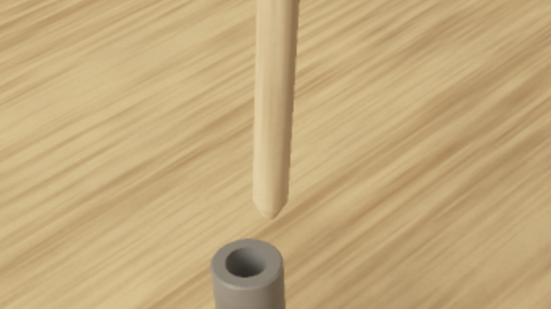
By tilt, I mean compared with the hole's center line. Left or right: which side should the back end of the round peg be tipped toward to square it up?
Left

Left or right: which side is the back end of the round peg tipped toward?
Right

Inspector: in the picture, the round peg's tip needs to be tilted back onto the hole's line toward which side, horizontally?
Right

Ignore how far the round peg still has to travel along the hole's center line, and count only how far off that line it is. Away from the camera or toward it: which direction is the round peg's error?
Away from the camera.

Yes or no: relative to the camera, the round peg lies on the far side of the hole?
Yes

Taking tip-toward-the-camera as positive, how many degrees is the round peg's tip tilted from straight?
2 degrees

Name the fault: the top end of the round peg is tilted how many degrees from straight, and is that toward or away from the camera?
2 degrees away from the camera

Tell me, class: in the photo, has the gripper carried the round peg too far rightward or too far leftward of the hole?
It has carried it too far rightward.
